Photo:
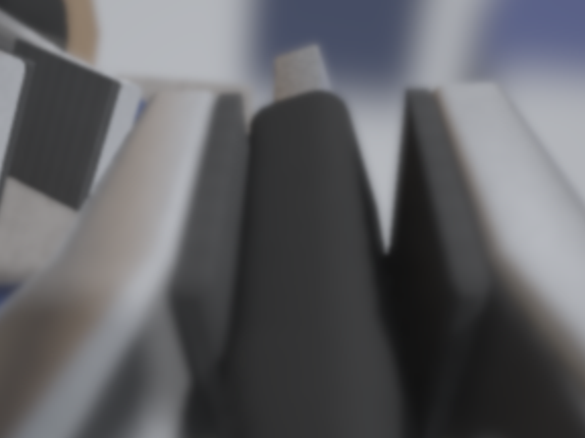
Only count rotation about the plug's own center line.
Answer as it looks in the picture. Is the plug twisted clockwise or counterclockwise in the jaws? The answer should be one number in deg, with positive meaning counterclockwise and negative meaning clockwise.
16

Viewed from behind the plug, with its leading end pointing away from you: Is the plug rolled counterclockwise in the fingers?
Yes
